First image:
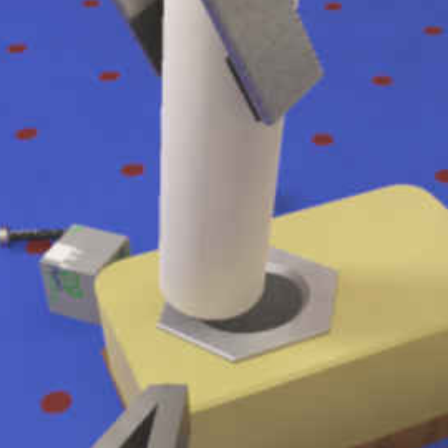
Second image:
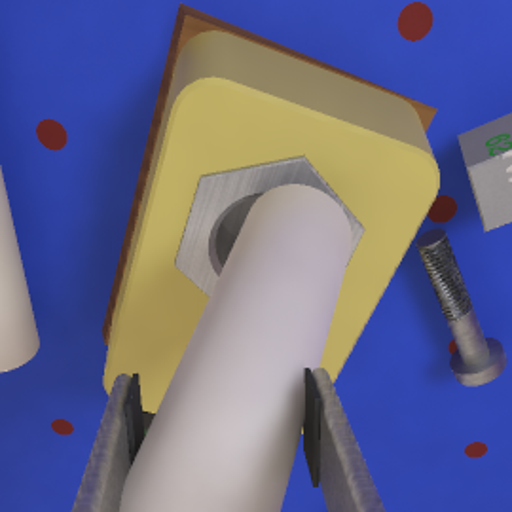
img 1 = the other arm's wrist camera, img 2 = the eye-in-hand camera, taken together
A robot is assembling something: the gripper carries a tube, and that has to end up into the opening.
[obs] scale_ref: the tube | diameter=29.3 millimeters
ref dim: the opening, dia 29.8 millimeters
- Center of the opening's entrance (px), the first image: x=250, y=296
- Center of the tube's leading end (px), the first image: x=211, y=279
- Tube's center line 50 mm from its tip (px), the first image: x=221, y=141
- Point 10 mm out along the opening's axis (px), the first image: x=247, y=266
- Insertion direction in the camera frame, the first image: [0.05, 0.85, 0.53]
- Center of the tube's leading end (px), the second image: x=298, y=236
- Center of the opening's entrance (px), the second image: x=268, y=248
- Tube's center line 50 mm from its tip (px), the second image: x=257, y=349
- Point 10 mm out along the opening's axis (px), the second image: x=269, y=269
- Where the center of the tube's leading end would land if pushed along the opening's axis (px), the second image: x=296, y=226
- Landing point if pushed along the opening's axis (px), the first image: x=213, y=295

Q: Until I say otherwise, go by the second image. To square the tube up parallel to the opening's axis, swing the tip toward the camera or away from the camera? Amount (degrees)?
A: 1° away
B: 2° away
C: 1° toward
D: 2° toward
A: D

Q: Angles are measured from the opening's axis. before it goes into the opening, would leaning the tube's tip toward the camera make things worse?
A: no

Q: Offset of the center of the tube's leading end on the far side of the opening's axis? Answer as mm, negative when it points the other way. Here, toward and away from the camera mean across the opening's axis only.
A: -6.0

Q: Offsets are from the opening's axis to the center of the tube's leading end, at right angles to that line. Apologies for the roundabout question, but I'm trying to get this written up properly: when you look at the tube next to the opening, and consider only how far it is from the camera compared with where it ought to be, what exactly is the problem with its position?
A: It's too close to the camera

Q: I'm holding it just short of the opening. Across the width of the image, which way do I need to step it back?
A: To the left.

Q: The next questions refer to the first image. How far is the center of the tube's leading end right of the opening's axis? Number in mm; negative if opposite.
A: -10.1

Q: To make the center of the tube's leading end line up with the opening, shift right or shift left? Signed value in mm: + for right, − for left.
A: 10.1
